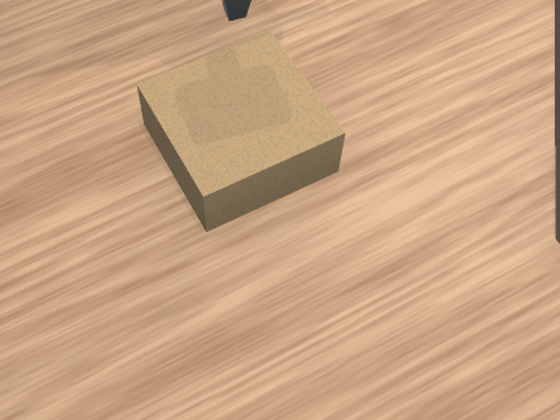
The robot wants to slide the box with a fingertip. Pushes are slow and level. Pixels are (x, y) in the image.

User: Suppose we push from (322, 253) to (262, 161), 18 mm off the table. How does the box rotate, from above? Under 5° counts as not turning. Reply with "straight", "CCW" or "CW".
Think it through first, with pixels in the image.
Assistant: In the image, it goes mostly up.
The center of mass is at (238, 128).
The push's line passes through the center of mass.
Pushing up, through the center of mass, slides it with almost no turn.
Answer: straight
